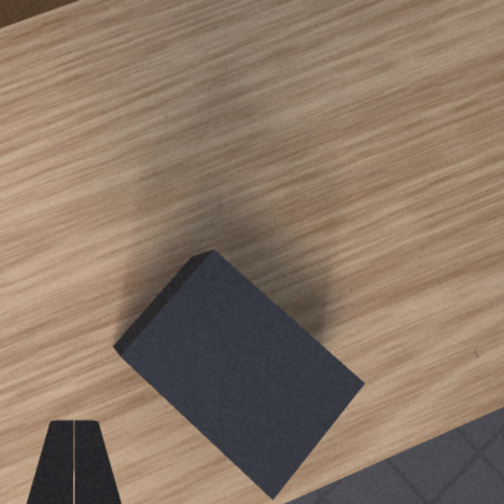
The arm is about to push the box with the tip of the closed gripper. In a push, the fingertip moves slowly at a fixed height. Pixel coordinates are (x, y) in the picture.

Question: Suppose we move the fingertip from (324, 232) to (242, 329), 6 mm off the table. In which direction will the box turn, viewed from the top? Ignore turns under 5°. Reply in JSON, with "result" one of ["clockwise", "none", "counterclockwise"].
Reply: {"result": "none"}
